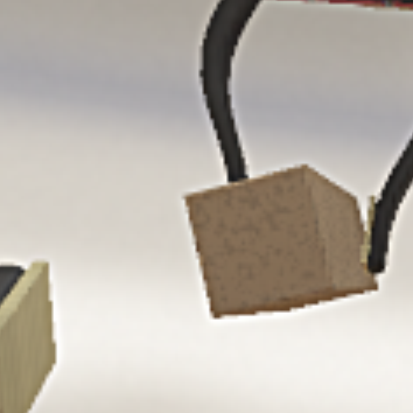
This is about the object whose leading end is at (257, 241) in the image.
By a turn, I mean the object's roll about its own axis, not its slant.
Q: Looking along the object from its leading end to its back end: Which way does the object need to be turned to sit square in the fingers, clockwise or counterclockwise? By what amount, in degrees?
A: clockwise, 19 degrees
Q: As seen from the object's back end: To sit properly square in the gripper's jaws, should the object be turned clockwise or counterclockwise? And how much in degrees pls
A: counterclockwise, 19 degrees
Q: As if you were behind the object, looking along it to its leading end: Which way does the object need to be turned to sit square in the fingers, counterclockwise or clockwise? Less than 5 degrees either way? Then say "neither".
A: counterclockwise
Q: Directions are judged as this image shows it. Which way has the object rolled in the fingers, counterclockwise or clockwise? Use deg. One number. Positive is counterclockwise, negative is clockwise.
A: 19
